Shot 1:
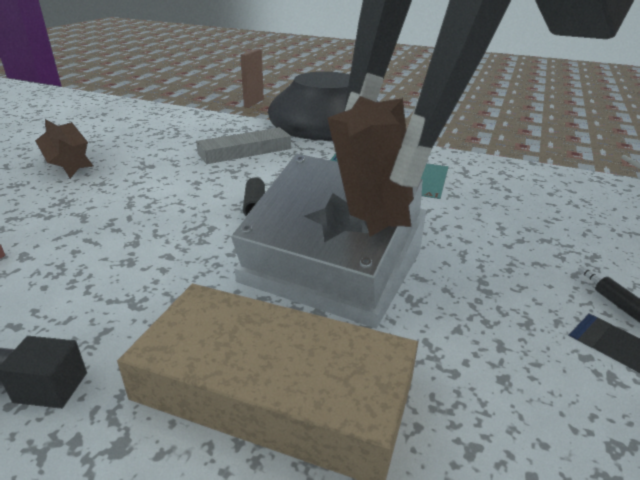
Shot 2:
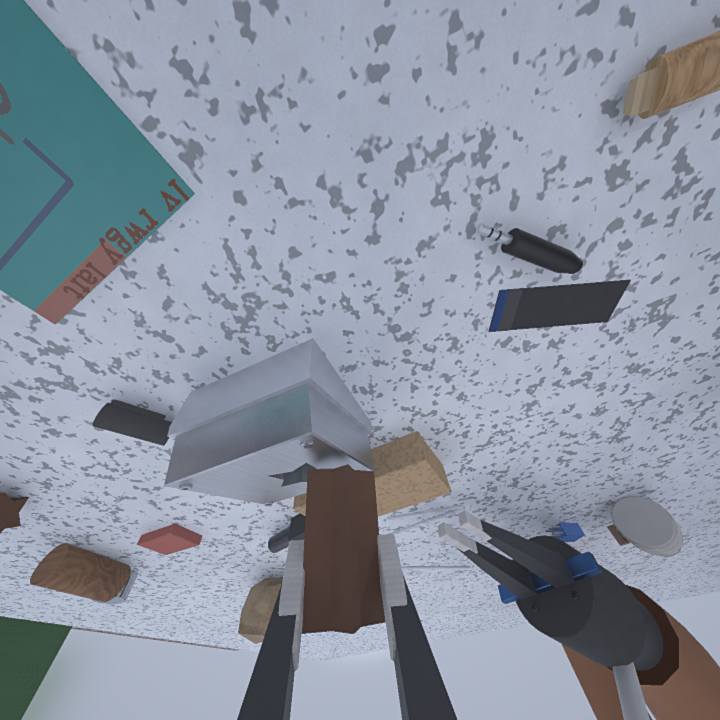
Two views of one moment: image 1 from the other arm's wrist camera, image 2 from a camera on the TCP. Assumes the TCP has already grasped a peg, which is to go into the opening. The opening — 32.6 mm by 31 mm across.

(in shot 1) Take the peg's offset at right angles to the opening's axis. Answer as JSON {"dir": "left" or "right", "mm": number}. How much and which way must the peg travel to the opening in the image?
{"dir": "left", "mm": 19.2}

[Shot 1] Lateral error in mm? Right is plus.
19.2 mm

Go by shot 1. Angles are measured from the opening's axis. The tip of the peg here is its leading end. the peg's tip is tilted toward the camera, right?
yes

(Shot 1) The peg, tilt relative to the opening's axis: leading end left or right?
right

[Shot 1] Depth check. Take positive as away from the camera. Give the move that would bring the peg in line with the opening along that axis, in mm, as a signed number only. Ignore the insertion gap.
+5.2

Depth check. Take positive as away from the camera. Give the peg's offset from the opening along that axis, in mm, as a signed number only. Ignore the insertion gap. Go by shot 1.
-5.2

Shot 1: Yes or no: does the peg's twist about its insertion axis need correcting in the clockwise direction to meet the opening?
No

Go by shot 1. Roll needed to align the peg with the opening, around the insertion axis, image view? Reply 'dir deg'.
ccw 3
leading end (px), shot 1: (384, 213)
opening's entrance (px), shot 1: (340, 216)
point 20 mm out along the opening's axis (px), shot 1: (337, 182)
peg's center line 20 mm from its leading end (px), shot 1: (377, 176)
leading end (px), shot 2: (339, 473)
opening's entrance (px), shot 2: (303, 475)
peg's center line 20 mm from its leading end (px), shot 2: (340, 526)
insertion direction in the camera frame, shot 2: [-0.17, -0.77, 0.61]
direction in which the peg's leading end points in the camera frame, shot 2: [-0.06, -0.82, 0.58]
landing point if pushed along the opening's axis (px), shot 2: (337, 461)
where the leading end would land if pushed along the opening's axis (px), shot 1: (384, 222)

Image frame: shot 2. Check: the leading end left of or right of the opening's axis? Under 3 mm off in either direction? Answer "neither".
right

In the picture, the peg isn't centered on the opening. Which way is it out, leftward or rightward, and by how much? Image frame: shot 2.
Rightward, 16.0 mm

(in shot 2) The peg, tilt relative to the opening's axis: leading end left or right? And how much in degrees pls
right, 6 degrees

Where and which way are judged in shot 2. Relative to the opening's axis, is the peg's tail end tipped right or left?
left
